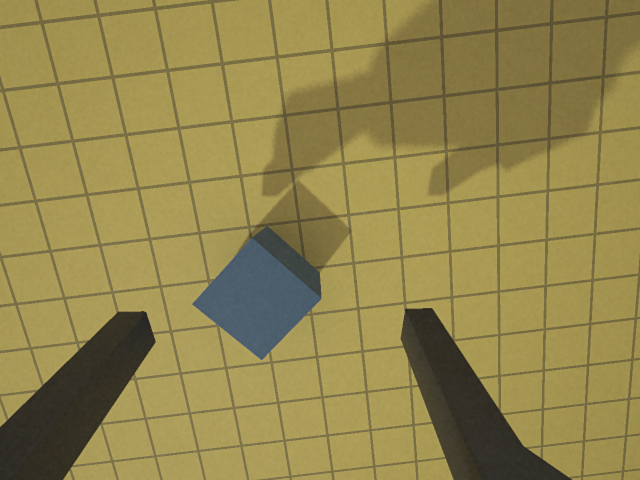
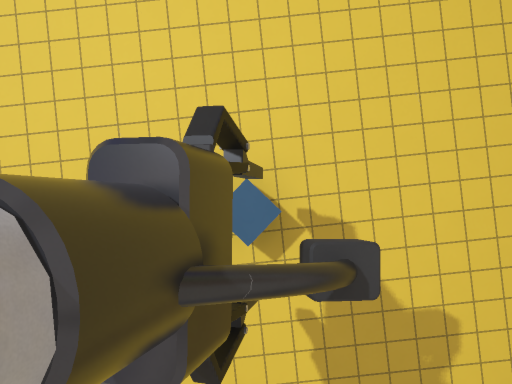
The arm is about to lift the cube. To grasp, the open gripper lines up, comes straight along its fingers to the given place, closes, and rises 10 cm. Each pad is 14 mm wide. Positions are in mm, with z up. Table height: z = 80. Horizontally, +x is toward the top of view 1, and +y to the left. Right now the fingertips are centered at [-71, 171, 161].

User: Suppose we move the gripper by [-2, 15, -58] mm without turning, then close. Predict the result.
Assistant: It's held firmly, and lifts cleanly.
